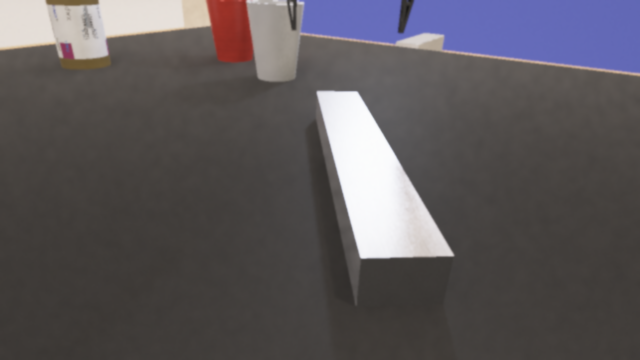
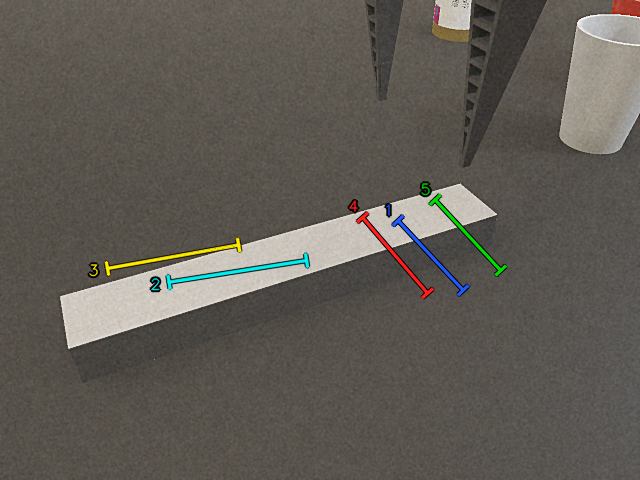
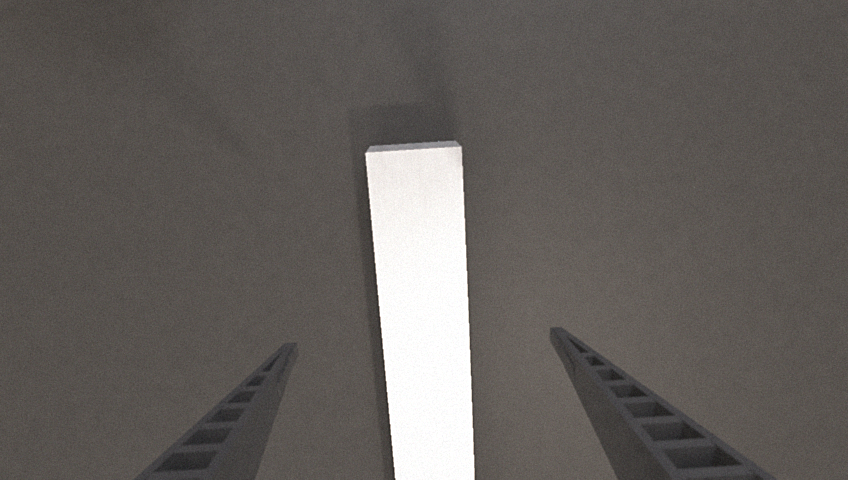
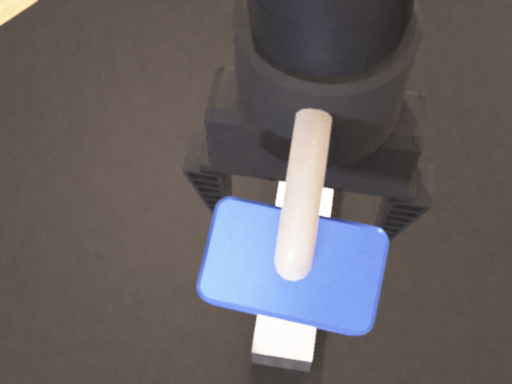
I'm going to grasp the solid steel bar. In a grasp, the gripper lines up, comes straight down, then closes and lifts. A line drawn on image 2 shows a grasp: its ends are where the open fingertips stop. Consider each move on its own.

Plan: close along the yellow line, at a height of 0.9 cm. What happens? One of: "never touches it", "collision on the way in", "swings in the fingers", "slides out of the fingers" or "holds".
never touches it

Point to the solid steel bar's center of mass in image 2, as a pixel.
[298, 269]

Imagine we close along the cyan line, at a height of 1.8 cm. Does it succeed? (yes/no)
no
